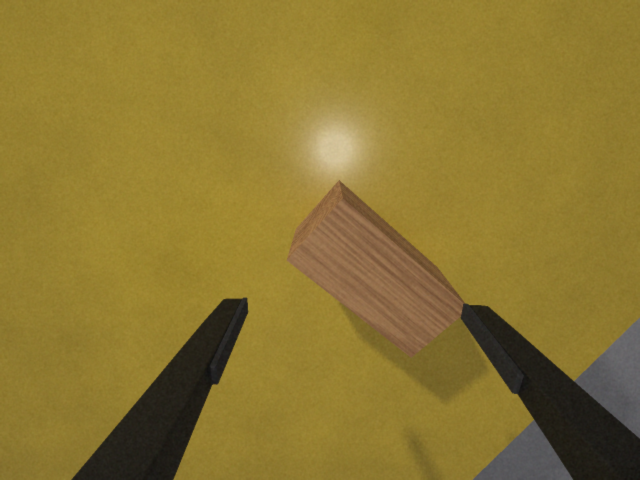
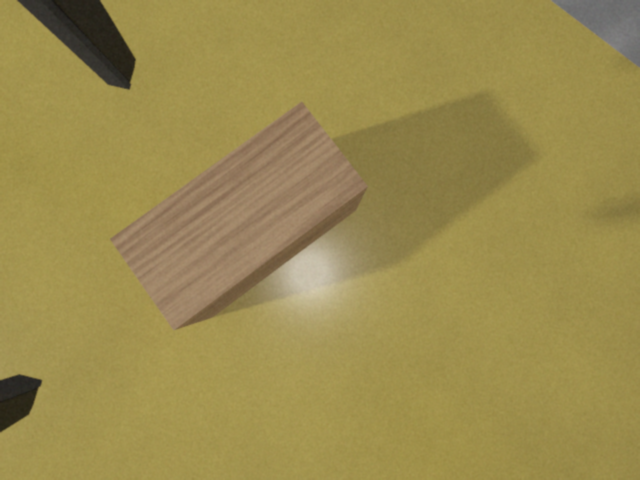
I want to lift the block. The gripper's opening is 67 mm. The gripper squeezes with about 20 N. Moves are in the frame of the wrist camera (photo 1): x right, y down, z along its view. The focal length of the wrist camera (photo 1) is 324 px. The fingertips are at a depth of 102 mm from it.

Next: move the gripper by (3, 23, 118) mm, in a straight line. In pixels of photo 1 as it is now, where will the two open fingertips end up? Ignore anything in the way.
(291, 303) and (389, 306)

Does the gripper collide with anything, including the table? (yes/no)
yes
